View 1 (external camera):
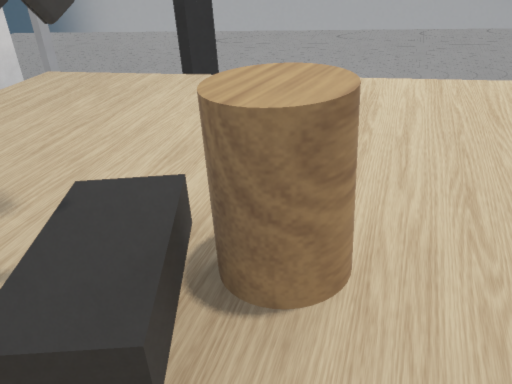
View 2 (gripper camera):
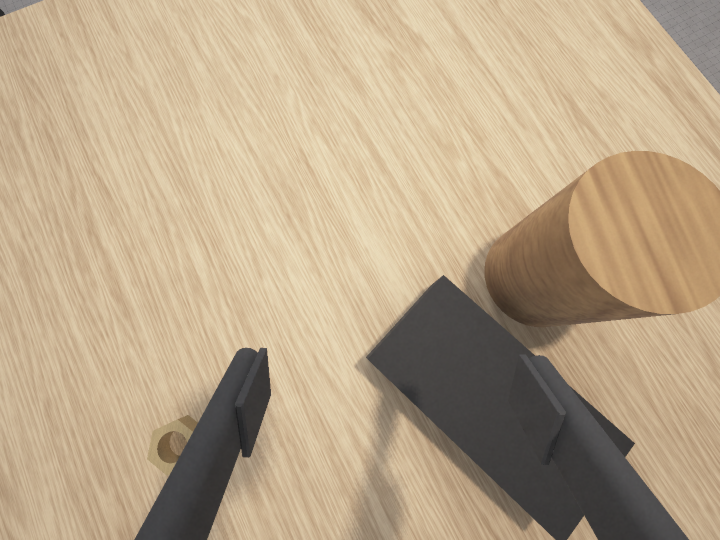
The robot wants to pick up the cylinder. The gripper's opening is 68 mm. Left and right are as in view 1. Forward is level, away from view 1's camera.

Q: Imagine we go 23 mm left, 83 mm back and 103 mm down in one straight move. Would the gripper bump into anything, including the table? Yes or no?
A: Yes
